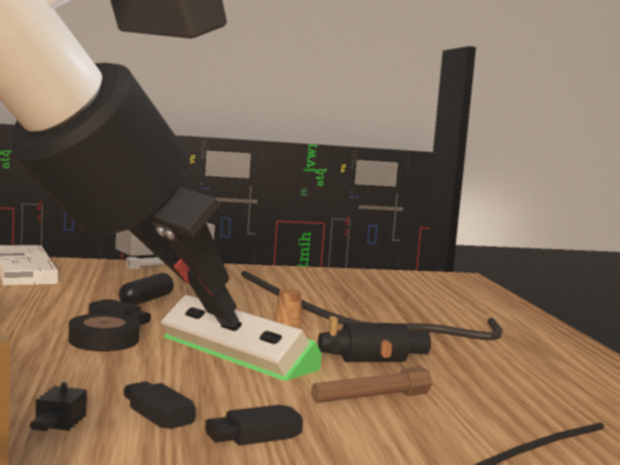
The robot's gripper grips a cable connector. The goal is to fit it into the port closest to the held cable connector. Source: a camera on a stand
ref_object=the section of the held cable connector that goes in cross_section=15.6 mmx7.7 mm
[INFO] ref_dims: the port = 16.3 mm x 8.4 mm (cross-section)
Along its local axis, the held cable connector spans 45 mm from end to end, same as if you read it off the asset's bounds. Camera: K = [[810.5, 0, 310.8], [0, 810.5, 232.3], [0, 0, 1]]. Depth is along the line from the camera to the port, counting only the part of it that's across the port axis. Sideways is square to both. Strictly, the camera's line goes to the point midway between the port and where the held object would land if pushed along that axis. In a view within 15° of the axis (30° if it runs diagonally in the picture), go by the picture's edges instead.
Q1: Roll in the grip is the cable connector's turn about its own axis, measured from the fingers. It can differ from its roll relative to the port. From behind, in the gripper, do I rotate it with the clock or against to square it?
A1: with
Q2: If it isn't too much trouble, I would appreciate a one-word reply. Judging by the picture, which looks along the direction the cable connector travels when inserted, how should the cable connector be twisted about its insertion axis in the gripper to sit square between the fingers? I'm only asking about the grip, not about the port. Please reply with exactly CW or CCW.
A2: CW
